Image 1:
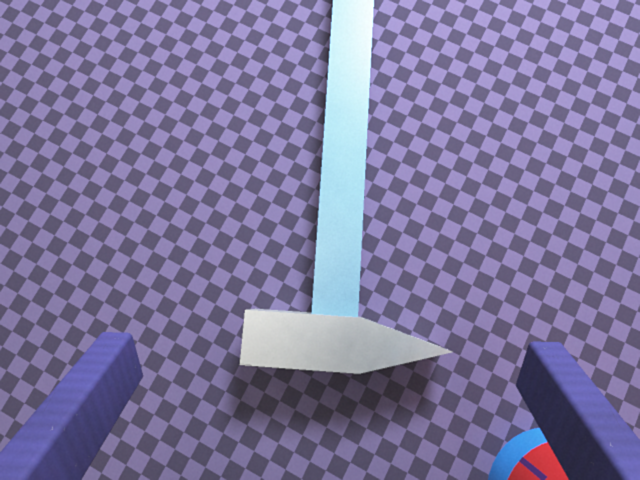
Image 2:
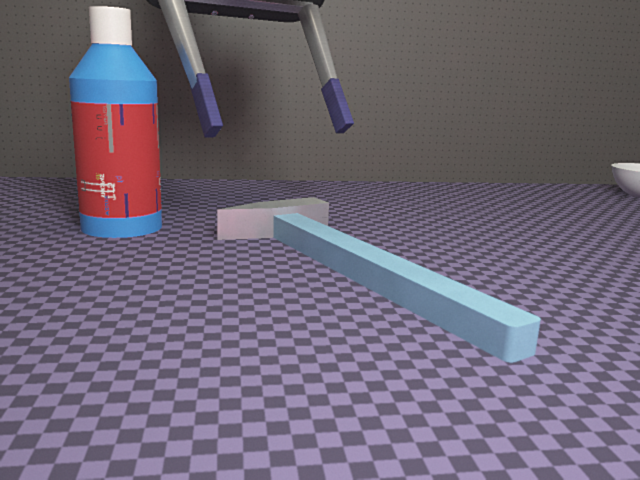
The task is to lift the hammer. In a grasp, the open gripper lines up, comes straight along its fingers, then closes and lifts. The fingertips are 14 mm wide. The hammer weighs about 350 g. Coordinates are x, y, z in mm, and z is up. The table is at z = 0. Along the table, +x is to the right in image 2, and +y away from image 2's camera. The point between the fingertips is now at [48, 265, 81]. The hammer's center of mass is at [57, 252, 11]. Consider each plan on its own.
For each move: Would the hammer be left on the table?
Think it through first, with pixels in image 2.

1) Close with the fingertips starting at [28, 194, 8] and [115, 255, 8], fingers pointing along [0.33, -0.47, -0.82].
Open fingertips: [244, 247] and [367, 229]
Their height above the table: 8 mm
Way in: clear.
The fingers overlap it by 16 mm from their tips.
Width at the pads: 21 mm
Once gripped, the pads press on it head-on.
Weight: about 350 g
Center of mass: [292, 223]
The pads can hold that.
Answer: No.

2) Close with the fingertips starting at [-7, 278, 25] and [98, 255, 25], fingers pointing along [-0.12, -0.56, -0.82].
Open fingertips: [214, 196] and [345, 207]
Their height above the table: 25 mm
Way in: clear.
The fingers overlap it by 3 mm from their tips.
They meet a corner or a slope.
That's too steep for friction to hold.
Answer: Yes.

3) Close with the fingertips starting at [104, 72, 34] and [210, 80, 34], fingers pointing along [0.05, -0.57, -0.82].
Open fingertips: [377, 276] and [599, 279]
Their height above the table: 34 mm
Way in: clear.
Between the pads: nothing. They close 15 mm short of it.
Answer: Yes.
